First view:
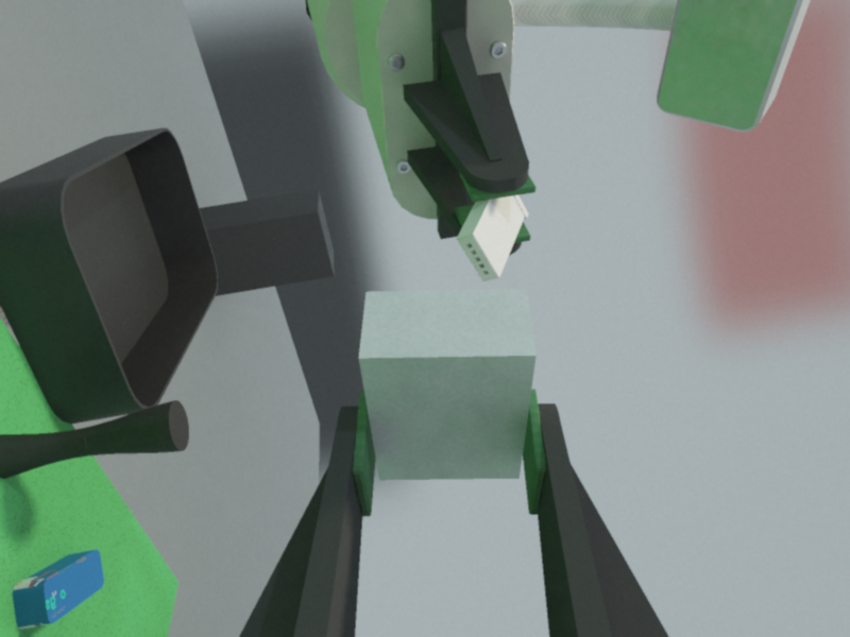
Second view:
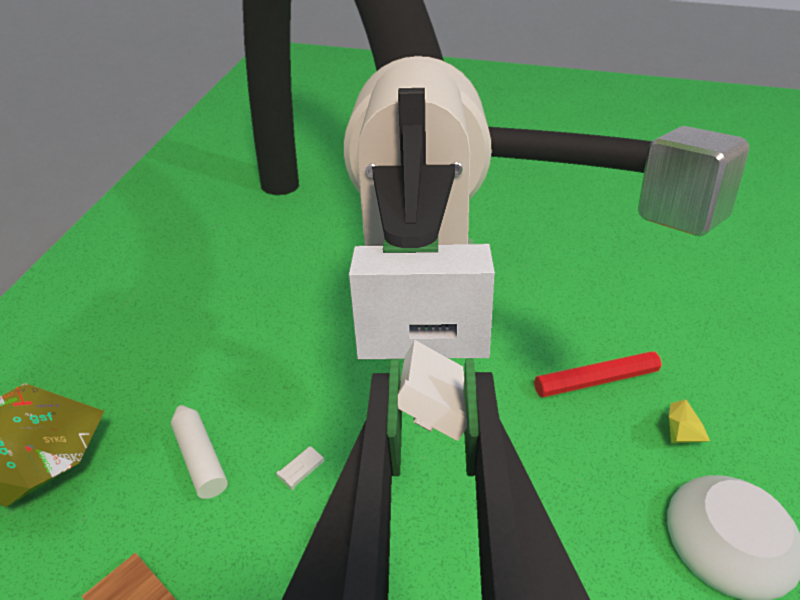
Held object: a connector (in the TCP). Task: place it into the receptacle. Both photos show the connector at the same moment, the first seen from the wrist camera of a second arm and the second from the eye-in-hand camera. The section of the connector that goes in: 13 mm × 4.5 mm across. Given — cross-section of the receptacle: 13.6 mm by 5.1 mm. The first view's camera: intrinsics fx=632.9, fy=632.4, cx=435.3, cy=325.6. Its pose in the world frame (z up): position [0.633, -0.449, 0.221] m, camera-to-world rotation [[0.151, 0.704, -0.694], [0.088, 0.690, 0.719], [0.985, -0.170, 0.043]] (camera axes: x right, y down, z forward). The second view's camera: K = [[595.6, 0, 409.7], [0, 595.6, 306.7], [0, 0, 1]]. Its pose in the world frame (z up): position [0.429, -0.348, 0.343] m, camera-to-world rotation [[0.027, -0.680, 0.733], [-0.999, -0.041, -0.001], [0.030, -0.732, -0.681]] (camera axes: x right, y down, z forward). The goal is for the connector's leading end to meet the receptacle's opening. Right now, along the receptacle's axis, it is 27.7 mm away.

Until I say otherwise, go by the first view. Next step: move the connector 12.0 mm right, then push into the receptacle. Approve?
No. That move goes the wrong way. Tilt the connector's back end 19° left, pivoting on its tip. Roll it 31° counterclockwise, as seen from its back end. Shift the connector 12.0 mm left. Then guide it straight in.
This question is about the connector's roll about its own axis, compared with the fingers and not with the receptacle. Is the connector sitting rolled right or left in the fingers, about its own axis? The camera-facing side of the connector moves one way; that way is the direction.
Left
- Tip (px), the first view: [477, 259]
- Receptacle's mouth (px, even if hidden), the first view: [423, 350]
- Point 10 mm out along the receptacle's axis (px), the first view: [424, 315]
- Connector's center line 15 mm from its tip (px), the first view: [494, 222]
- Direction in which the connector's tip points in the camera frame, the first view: [-0.32, 0.67, -0.67]
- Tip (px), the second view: [433, 360]
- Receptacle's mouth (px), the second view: [433, 331]
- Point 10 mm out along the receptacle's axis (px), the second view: [433, 353]
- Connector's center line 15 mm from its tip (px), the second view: [432, 385]
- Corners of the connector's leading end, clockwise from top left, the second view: [414, 339], [462, 366], [452, 381], [405, 355]
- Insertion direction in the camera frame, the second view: [0.02, -0.56, 0.83]
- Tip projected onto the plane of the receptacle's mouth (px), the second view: [432, 296]
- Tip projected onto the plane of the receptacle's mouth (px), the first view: [484, 349]
